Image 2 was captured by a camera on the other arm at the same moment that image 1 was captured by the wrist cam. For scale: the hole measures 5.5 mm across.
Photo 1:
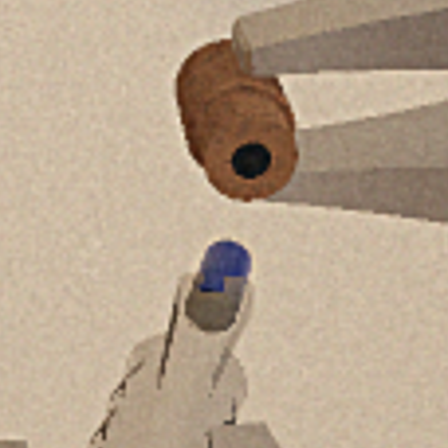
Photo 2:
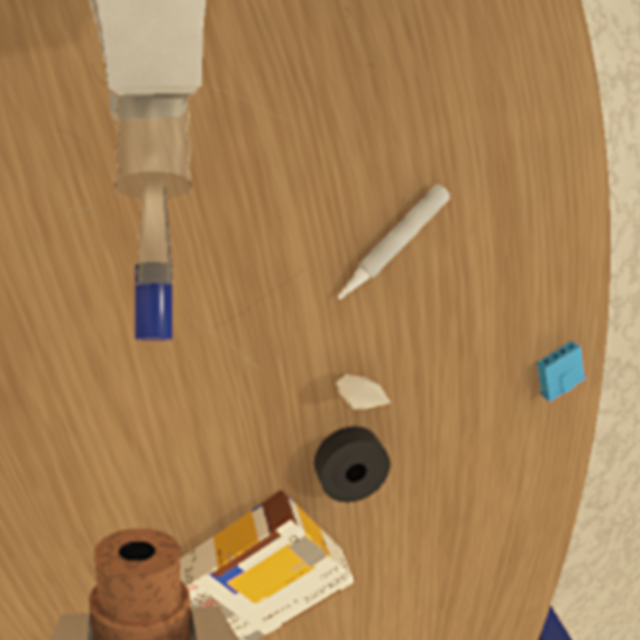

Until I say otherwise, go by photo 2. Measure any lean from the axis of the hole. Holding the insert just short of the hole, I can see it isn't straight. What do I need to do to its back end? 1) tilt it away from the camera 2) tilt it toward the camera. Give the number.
2

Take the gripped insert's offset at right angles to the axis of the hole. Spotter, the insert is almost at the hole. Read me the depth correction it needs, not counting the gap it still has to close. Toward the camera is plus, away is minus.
+7.2 mm

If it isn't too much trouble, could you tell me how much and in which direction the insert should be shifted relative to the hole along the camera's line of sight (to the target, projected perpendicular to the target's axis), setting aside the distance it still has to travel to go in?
7.2 mm toward the camera

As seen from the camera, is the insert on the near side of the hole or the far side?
far

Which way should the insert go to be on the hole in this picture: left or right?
left

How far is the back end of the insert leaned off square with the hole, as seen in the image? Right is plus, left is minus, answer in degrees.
3°

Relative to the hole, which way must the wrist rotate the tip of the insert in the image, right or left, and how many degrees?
Right, 3 degrees

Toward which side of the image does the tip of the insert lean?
Left
